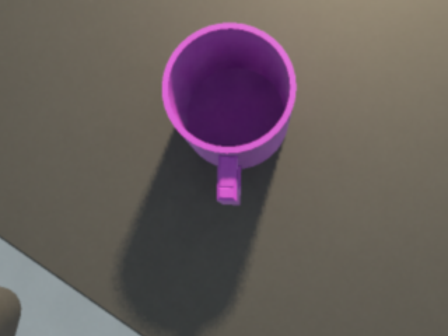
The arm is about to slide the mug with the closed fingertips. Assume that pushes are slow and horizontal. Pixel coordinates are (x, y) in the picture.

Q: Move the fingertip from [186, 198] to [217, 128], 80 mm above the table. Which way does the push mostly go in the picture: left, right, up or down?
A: up

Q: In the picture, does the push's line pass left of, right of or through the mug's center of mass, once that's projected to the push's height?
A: Through it

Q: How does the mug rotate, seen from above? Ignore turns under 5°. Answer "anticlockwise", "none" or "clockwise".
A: none
